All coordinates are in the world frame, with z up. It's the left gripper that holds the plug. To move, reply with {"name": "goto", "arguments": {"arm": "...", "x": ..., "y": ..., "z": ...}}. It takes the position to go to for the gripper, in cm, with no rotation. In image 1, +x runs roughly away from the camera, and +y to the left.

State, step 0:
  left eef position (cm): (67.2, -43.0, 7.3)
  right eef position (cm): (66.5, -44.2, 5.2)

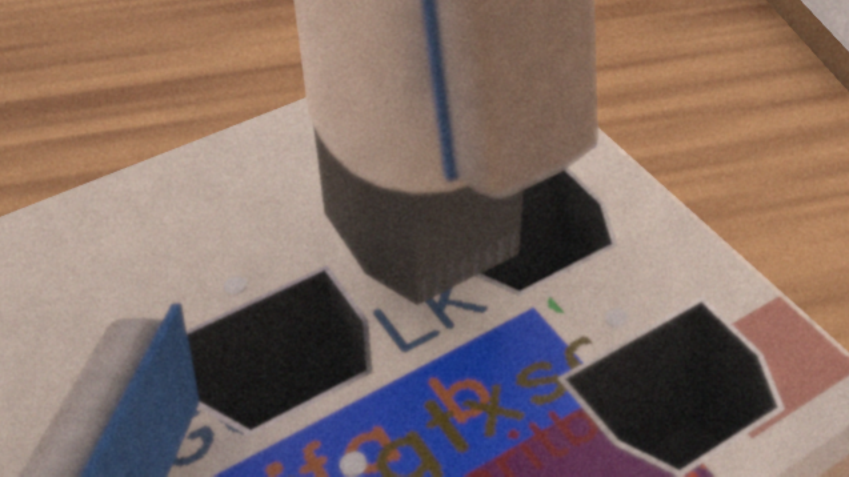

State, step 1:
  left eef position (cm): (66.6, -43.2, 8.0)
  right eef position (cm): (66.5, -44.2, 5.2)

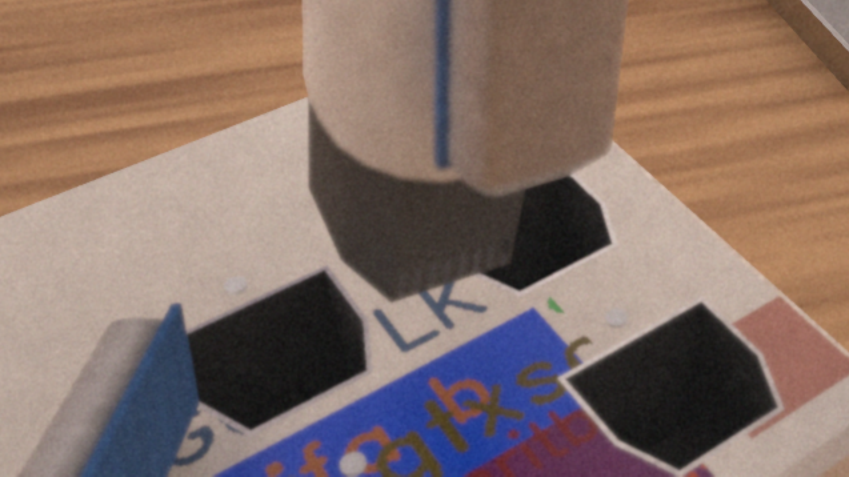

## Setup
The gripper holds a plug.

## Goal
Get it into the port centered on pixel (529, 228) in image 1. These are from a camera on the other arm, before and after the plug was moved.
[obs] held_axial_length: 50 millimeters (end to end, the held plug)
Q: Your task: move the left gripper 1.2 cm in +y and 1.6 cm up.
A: {"name": "goto", "arguments": {"arm": "left", "x": 66.6, "y": -42.0, "z": 9.6}}
